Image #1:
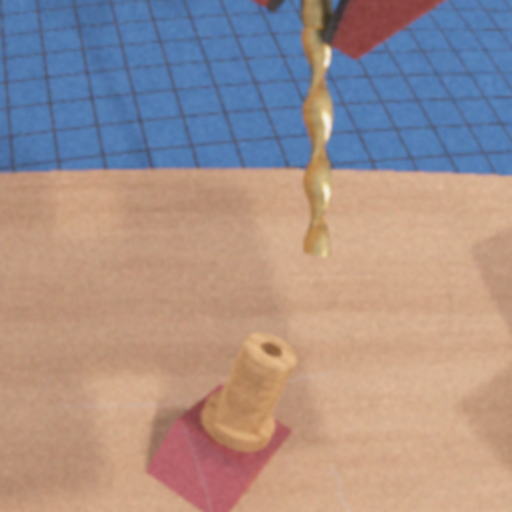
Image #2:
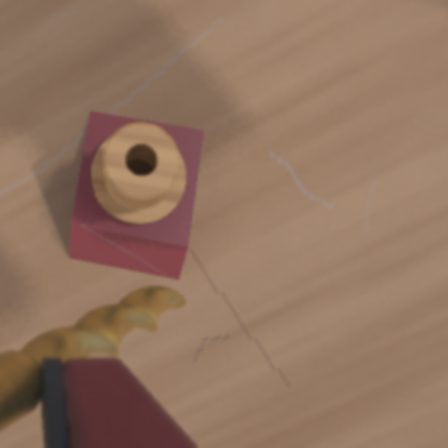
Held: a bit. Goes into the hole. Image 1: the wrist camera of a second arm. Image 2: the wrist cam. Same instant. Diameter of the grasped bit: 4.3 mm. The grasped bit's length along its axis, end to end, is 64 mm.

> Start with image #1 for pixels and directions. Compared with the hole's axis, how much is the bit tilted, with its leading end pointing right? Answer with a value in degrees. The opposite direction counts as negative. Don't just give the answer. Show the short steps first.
Leading end at (316, 252)
30 mm back along its center line: (317, 62)
If it were straight, that would be at (396, 75)
The difference has a component of 76.0 px left
At about 7.3 px/mm, that's 76.0 / 7.3 = 10.4 mm
Its back end leans asin(10.4 / 30) = 20° that way, so its leading end points right
=> 20

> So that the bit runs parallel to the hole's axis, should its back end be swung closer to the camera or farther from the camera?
Farther

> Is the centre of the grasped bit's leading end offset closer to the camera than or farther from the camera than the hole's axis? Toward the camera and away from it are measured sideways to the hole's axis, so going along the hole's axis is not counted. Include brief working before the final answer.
Leading end at (316, 252), hole at (271, 349)
Gap along the axis ≈ 30.5 mm
Pushed straight in, it lands at (247, 400)
Its miss has a component of 56.4 px closer to the camera
Scale that way ≈ 3.05 px/mm
Offset = 56.4 / 3.05 = 18.5 mm
=> Closer

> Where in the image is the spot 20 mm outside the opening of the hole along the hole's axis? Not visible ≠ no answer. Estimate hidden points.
(311, 262)

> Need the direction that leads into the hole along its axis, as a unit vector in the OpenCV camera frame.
[-0.30, 0.77, 0.56]

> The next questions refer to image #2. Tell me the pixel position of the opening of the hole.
(141, 160)

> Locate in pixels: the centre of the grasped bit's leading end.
(165, 299)

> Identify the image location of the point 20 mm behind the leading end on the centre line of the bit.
(96, 337)

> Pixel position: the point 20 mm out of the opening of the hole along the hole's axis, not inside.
(145, 137)

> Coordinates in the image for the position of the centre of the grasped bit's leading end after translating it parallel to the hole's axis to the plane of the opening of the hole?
(153, 298)

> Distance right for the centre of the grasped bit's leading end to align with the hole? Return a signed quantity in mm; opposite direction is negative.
-0.9

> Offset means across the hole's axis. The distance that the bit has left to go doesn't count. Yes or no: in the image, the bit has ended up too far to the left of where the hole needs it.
No
